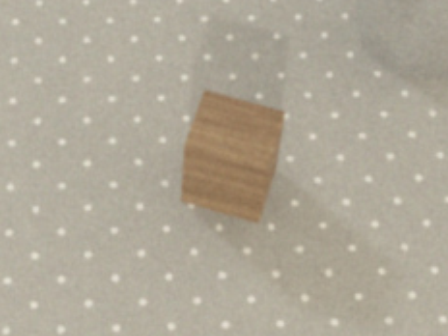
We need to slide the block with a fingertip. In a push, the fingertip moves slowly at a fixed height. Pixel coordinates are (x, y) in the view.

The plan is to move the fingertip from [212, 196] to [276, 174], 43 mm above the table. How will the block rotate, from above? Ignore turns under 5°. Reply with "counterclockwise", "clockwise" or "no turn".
counterclockwise
